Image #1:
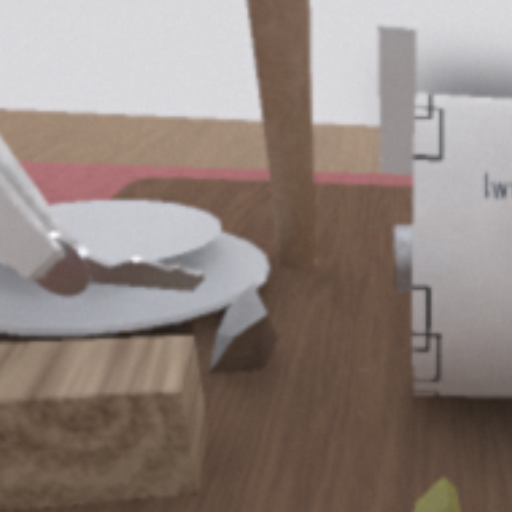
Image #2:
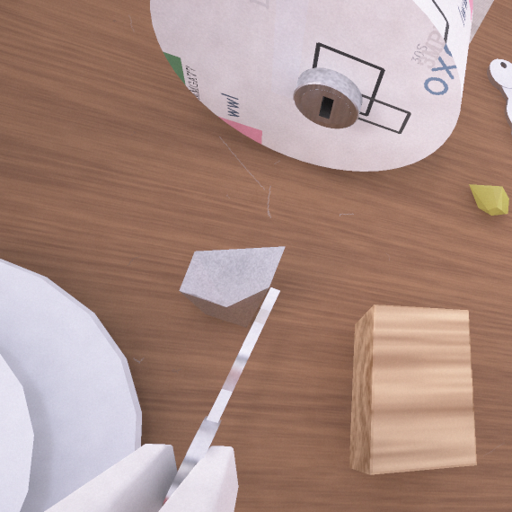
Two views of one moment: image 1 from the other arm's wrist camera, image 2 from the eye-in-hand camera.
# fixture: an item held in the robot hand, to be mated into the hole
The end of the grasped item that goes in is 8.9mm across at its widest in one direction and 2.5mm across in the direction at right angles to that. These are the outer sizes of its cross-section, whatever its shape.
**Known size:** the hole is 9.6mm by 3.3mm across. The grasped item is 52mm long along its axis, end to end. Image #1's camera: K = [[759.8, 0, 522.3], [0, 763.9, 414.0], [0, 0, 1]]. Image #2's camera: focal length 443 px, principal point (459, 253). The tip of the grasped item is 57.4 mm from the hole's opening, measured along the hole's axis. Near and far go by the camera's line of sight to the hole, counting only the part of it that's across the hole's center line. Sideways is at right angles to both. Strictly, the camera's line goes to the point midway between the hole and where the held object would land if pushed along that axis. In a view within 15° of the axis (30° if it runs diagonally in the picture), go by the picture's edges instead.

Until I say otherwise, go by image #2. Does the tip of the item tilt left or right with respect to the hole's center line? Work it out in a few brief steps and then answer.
Tip at (275, 290)
30 mm back along its center line: (221, 402)
If it were straight, that would be at (240, 406)
The difference has a component of 20.3 px left
At about 4.54 px/mm, that's 20.3 / 4.54 = 4.5 mm
Its back end leans asin(4.5 / 30) = 9° that way, so its tip points right
Answer: Right
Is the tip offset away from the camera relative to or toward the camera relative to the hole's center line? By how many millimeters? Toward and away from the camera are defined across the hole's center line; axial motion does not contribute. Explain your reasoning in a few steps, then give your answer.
Image #2: tip at (275, 290), hole at (326, 107)
Image #1: tip at (202, 277), hole at (395, 257)
Let g be the gap along the axis, d the offset away from image #2's camera, and s the offset to the right in image #2
s ≈ 0.6 mm
In image #2 it looks 49.9 mm out along the axis: 0.78 g + 0.62 d = 49.9
In image #1 it looks 7.7 mm across the axis (down is positive): 0.94 d + 0.35 s = 7.7
Solving: g = 57.6 mm, d = 8.0 mm
Answer: Away, 8.0 mm
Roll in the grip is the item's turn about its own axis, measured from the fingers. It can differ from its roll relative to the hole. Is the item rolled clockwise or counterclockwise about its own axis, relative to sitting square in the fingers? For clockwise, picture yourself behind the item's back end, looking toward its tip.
Clockwise
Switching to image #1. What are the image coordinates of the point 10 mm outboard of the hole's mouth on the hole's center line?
(362, 256)
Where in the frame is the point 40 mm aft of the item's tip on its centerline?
(69, 265)
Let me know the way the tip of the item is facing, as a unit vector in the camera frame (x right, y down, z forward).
[1.00, 0.09, 0.00]
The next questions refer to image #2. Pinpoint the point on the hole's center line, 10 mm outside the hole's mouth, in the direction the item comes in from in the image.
(318, 133)
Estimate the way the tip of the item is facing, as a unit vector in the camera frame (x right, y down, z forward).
[0.23, -0.86, 0.46]
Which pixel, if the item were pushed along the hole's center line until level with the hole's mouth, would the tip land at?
(323, 123)
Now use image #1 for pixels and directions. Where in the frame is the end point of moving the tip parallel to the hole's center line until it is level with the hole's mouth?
(395, 283)
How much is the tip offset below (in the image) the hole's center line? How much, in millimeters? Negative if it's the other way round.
7.7
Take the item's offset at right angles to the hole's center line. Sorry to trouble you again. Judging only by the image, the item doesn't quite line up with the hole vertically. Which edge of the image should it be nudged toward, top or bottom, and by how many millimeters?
Top, 7.7 mm
